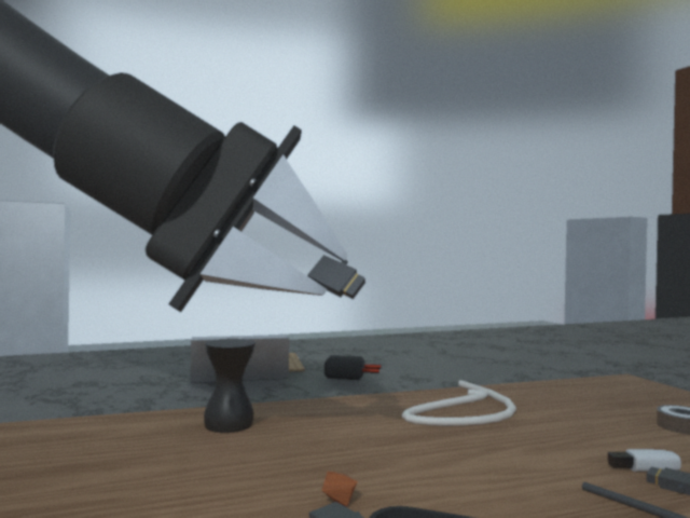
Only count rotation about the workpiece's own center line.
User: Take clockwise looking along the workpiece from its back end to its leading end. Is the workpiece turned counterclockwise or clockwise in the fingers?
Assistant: counterclockwise
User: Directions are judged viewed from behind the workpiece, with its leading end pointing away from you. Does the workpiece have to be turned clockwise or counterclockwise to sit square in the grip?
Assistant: clockwise
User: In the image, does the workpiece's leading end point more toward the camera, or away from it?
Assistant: toward
